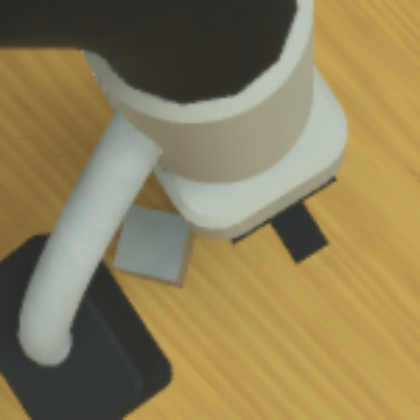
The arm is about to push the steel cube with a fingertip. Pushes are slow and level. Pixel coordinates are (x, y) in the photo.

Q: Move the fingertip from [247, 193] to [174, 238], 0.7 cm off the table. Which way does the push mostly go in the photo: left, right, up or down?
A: left

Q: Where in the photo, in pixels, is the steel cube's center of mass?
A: [156, 246]

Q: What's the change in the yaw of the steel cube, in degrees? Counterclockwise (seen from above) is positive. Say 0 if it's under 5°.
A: 0
